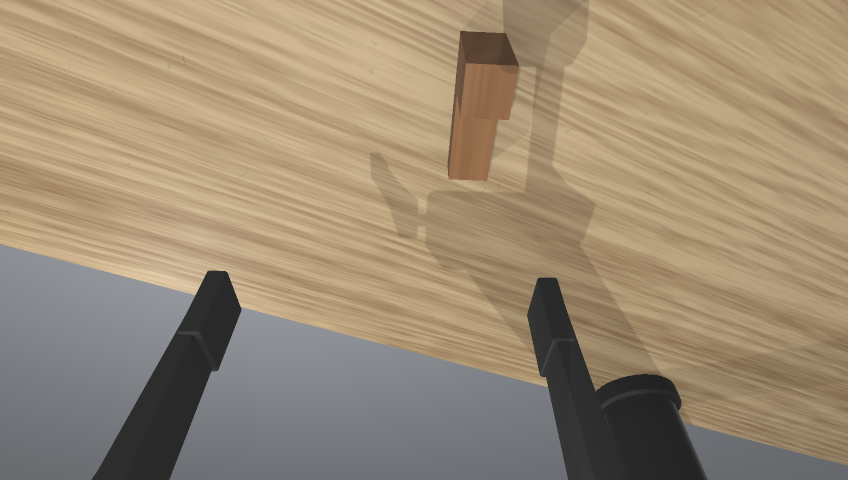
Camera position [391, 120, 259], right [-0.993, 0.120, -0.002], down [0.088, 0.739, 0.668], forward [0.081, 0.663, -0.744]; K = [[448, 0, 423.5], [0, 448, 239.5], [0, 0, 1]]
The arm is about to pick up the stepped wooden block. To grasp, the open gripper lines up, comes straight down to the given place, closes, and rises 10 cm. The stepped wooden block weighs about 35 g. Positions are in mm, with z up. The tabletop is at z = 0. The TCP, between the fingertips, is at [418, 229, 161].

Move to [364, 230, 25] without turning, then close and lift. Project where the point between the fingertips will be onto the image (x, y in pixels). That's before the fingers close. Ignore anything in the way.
[497, 97]

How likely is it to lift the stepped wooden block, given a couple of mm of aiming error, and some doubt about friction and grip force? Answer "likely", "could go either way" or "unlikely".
likely

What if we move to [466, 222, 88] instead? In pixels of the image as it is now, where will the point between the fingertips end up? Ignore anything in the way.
[285, 168]

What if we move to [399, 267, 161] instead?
[449, 355]

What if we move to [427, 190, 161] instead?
[325, 201]

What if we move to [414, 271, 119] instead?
[414, 283]
